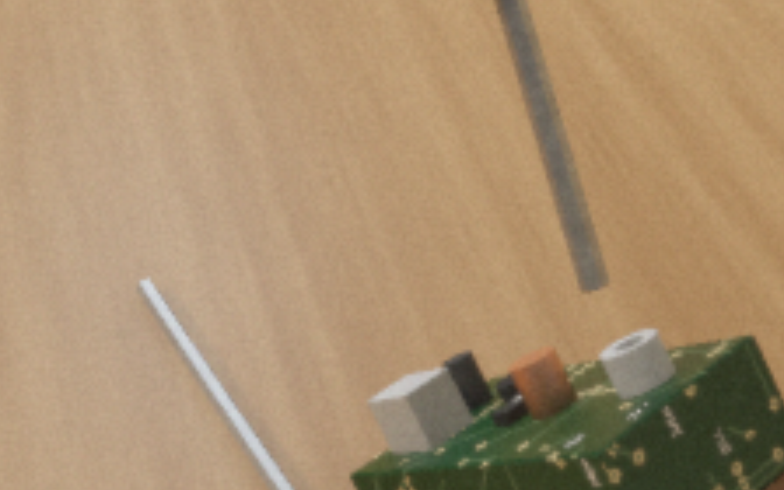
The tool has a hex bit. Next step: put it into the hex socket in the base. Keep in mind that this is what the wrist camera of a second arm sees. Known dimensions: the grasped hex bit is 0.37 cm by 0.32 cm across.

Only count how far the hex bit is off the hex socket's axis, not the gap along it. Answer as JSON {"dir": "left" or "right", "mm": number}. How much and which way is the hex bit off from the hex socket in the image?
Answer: {"dir": "left", "mm": 0.6}
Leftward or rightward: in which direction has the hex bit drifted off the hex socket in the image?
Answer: Leftward
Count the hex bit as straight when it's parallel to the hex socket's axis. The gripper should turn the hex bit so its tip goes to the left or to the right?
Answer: So the tip goes to the right.
